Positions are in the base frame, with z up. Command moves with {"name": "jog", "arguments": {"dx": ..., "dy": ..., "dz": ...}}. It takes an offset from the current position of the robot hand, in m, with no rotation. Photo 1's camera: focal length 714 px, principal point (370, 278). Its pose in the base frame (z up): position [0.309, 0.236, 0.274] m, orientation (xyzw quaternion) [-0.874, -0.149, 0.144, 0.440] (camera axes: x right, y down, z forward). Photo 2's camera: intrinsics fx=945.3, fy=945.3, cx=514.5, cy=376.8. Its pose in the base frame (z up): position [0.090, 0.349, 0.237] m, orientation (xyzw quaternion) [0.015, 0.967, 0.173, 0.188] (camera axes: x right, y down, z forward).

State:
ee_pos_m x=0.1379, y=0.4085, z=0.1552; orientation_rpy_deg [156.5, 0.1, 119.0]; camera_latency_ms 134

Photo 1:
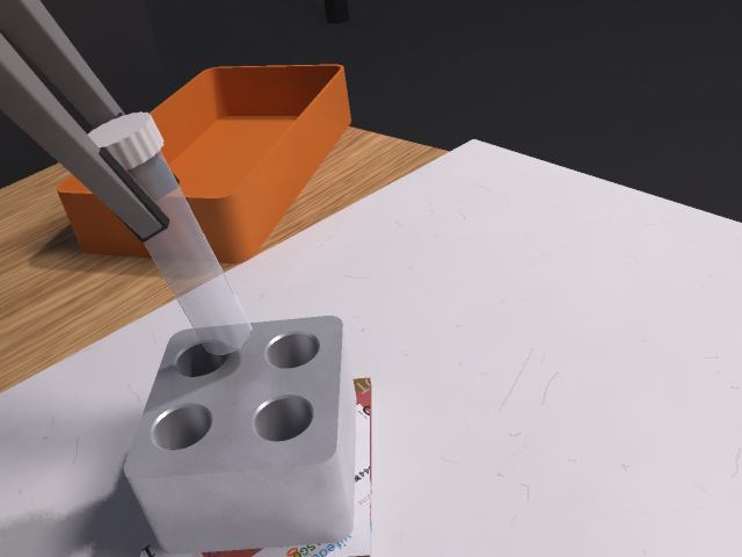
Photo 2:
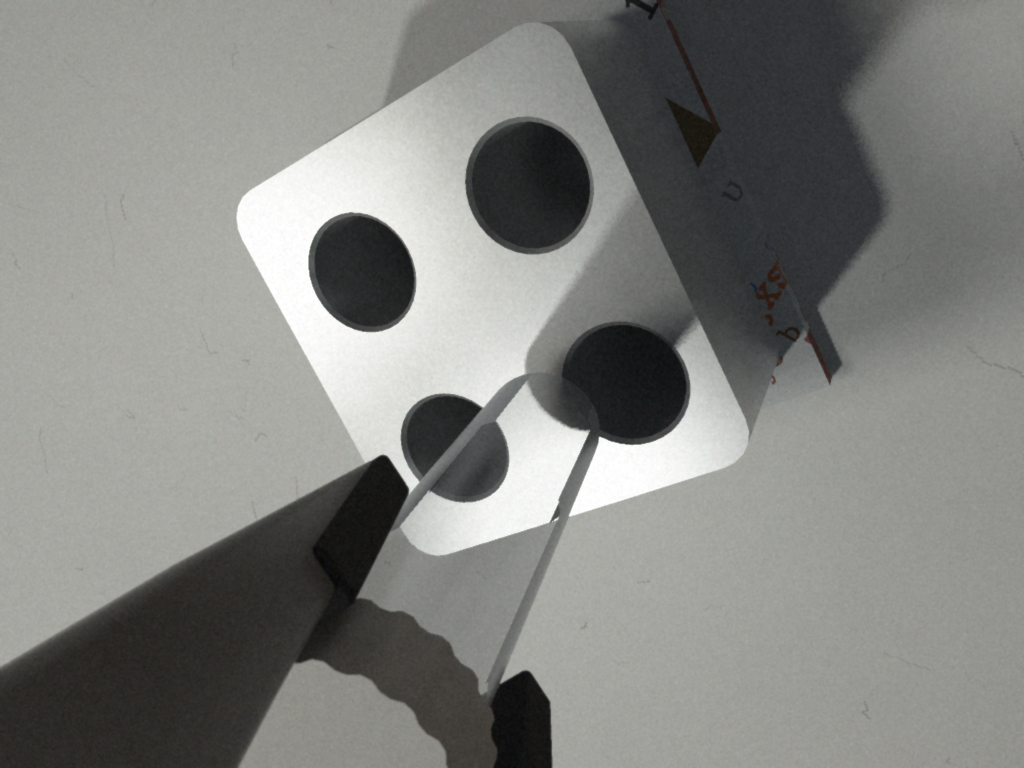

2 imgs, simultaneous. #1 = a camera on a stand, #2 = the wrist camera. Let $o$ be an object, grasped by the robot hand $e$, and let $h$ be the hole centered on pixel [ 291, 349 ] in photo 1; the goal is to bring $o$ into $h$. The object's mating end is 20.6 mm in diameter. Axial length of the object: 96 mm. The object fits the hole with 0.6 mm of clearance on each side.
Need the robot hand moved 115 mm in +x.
{"name": "jog", "arguments": {"dx": 0.1150, "dy": 0.0000, "dz": 0.0000}}
